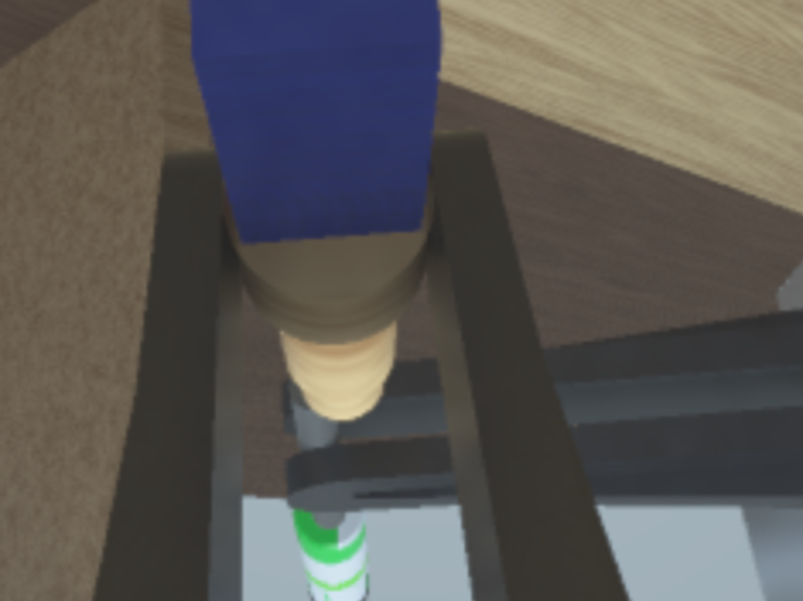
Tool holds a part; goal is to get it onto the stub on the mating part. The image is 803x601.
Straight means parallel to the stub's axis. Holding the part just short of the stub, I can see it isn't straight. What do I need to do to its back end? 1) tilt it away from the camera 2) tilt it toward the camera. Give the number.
1

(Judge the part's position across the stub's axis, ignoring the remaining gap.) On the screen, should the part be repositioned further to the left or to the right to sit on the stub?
It should be repositioned further to the left.
